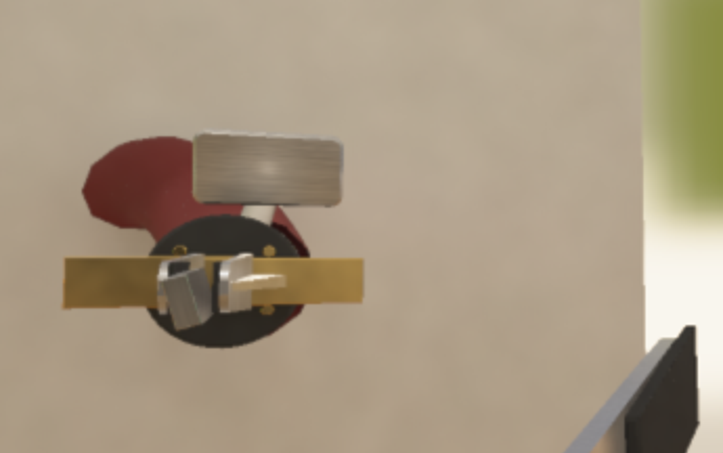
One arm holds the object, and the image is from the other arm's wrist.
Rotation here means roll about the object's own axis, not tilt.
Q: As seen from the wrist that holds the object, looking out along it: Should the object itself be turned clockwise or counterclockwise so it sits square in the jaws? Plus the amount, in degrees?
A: 16° counterclockwise
